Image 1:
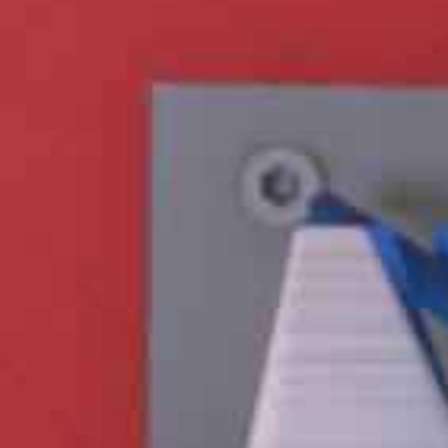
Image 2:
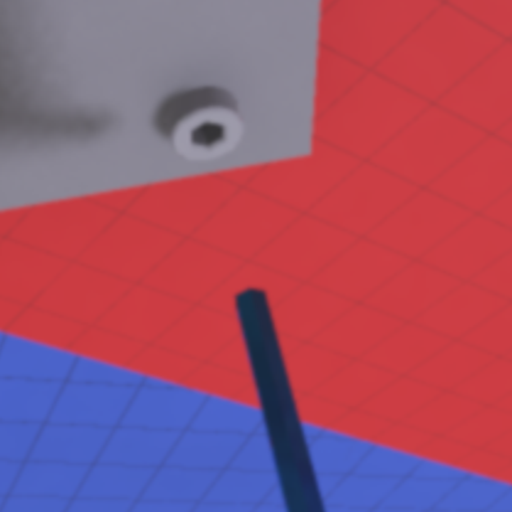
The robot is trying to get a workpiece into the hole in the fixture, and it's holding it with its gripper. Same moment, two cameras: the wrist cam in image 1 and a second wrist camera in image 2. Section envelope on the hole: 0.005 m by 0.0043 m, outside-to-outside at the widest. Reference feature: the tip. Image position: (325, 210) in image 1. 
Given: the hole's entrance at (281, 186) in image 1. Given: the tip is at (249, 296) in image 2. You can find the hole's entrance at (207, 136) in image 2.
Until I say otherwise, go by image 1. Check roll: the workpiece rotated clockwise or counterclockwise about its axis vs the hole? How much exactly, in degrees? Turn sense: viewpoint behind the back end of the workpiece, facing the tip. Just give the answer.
Counterclockwise, 1°

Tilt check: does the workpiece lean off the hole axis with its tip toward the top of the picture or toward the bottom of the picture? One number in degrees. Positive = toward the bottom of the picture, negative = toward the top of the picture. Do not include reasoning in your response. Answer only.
-2
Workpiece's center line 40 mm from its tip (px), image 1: (426, 278)
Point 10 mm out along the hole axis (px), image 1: (295, 194)
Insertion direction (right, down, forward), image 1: [0.00, 0.06, 1.00]
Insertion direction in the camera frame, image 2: [-0.10, -0.81, 0.57]
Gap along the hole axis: 2.75 cm
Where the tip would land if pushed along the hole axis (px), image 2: (207, 136)
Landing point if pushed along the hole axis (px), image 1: (281, 186)
